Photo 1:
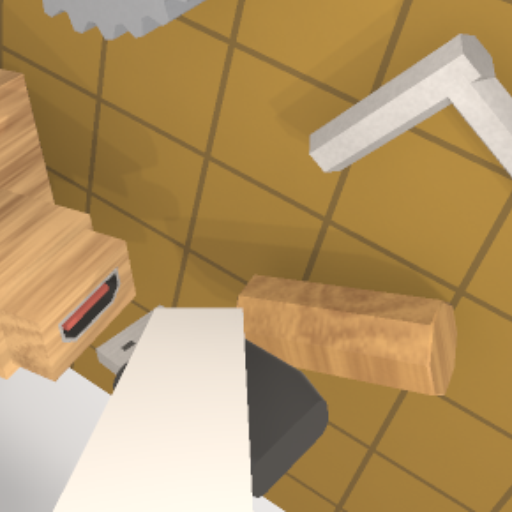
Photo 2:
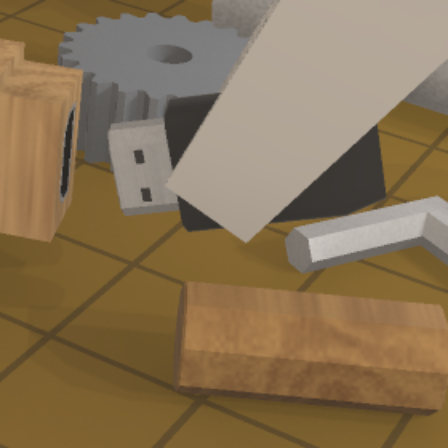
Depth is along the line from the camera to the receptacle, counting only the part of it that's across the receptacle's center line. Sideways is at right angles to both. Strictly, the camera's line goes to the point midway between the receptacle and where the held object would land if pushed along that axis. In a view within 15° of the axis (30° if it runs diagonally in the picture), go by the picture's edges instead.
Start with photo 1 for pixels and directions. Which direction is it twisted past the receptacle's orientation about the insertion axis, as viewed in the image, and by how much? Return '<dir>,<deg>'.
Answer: clockwise,2

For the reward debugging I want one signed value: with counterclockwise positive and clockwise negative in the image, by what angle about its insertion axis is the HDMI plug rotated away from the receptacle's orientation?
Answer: -2°

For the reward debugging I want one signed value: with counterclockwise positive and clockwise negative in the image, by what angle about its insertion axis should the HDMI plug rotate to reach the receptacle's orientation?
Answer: 2°

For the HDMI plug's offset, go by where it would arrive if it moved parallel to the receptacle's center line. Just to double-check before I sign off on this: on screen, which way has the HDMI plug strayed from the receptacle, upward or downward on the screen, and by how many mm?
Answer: Downward, 2.1 mm

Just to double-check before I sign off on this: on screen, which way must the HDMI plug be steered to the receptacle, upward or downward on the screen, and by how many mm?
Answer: Upward, 2.1 mm

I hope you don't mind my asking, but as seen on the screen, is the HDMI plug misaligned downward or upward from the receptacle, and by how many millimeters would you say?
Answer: Downward, 2.1 mm

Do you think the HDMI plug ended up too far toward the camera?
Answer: No

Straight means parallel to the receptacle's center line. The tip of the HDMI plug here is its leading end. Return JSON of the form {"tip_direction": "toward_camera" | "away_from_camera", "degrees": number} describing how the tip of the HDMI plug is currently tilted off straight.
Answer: {"tip_direction": "away_from_camera", "degrees": 14}

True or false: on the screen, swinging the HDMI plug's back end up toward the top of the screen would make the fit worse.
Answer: False
